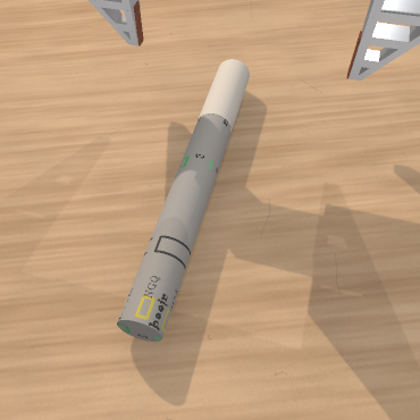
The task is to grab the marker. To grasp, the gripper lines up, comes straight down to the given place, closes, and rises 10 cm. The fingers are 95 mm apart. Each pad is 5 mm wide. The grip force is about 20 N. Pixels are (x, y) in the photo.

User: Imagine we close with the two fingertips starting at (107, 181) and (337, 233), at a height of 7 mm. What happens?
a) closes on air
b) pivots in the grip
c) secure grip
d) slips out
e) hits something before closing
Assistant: c
